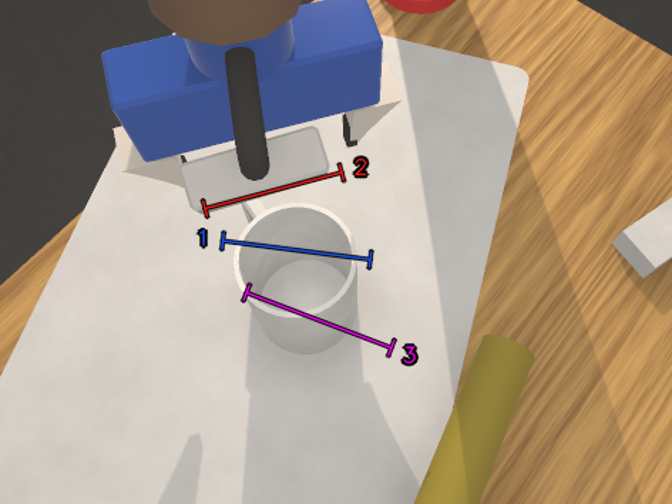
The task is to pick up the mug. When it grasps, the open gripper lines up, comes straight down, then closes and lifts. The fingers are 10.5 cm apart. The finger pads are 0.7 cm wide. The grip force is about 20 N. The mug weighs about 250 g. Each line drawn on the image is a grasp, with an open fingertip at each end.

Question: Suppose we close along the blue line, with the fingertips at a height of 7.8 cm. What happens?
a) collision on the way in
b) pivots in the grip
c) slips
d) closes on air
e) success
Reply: e
